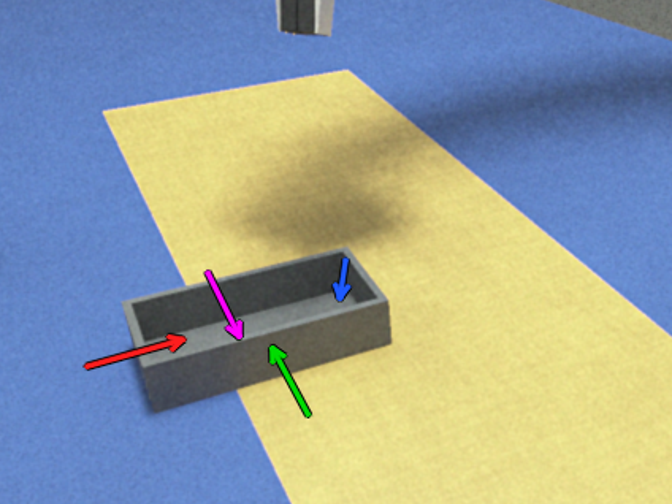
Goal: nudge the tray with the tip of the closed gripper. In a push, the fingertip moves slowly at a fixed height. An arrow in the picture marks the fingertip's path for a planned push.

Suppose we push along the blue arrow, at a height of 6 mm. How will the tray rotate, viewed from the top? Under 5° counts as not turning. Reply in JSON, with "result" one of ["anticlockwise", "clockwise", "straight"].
{"result": "clockwise"}
